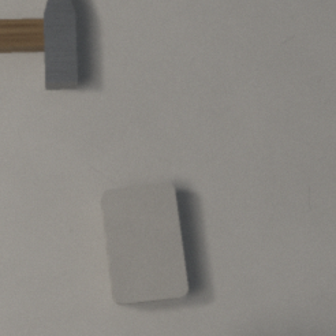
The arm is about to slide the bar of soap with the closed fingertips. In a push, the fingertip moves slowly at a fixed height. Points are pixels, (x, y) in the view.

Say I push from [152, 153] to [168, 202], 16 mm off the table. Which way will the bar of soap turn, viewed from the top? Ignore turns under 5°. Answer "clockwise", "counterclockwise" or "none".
clockwise
